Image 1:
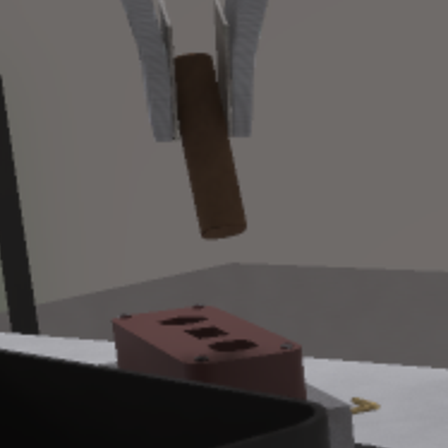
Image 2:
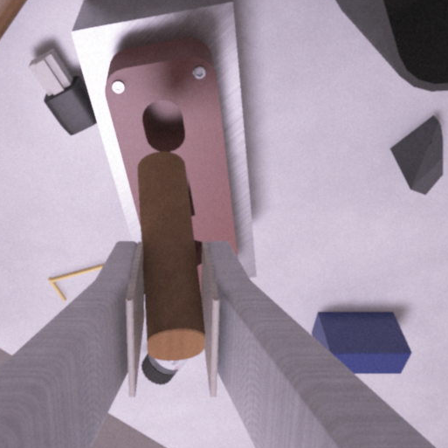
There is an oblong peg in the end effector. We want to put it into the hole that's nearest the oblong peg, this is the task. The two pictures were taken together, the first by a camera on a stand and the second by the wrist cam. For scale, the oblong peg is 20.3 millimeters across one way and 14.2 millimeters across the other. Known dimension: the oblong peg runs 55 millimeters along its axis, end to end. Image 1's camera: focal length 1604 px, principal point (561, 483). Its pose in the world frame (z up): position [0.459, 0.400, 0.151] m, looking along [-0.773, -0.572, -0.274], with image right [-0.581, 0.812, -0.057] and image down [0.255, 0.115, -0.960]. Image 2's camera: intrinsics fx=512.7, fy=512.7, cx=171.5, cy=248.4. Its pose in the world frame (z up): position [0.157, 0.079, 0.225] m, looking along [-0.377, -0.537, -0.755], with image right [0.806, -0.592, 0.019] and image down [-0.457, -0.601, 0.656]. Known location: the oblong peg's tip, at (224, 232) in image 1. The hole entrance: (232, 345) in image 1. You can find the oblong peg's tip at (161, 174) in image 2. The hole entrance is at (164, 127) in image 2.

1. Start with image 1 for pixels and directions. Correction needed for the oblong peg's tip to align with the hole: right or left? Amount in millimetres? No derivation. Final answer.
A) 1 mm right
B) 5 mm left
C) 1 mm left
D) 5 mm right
C

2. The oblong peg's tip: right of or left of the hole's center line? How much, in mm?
right, 1 mm

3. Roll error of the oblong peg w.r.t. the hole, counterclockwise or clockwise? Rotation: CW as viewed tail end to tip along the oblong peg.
clockwise

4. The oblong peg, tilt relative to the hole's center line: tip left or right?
right

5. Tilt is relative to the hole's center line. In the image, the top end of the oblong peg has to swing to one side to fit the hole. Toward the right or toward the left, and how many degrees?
Toward the right, 5°

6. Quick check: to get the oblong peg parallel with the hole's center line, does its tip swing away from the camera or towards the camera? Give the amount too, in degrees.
away, 17 deg

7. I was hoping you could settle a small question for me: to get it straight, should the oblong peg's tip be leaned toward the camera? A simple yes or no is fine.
No

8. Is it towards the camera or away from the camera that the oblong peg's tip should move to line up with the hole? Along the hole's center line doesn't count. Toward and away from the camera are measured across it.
away

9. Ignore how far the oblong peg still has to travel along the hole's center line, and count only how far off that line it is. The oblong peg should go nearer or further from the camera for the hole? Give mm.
Further, 4 mm.
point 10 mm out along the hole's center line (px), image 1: (229, 315)
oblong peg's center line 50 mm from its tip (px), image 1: (192, 77)
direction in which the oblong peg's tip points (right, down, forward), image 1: [0.20, 0.98, 0.01]
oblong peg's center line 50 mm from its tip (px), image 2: (174, 329)
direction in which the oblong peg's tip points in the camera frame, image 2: [-0.08, -0.85, 0.53]
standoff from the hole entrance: 37 mm
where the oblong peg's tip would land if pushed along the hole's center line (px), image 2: (161, 117)
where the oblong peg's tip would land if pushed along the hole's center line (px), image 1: (237, 347)

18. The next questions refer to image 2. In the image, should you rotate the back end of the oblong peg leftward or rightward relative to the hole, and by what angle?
Leftward, 3°

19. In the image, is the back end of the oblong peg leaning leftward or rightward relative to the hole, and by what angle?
Rightward, 3°

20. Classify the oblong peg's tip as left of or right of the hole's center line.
left

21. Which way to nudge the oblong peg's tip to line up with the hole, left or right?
right
